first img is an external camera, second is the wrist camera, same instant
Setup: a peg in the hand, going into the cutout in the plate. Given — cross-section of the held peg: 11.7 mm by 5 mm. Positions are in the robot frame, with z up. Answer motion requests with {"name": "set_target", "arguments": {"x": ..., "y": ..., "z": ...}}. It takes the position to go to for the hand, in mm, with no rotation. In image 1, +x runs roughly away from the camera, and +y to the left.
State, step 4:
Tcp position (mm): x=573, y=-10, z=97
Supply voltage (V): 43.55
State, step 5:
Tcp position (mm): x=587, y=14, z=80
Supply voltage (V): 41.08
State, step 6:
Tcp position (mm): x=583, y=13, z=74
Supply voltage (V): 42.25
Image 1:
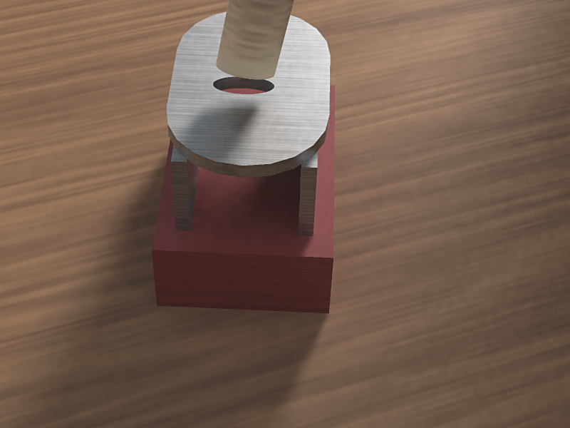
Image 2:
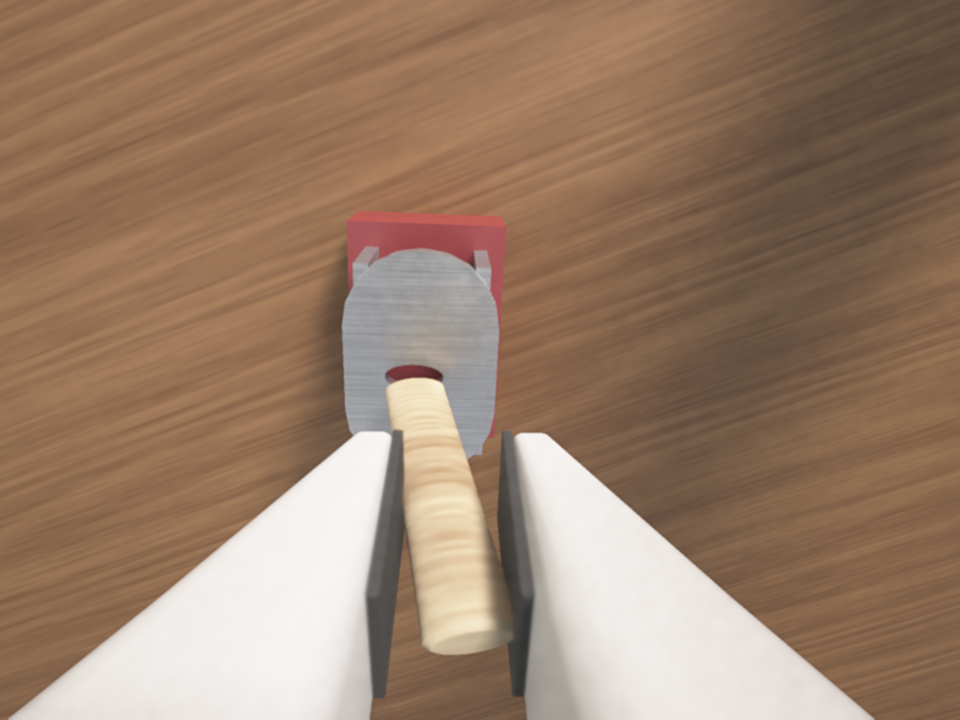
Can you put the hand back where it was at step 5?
{"name": "set_target", "arguments": {"x": 587, "y": 14, "z": 80}}
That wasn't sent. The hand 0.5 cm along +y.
{"name": "set_target", "arguments": {"x": 583, "y": 18, "z": 74}}
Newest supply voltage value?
42.25 V
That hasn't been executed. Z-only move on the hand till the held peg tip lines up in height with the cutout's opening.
{"name": "set_target", "arguments": {"x": 583, "y": 13, "z": 70}}
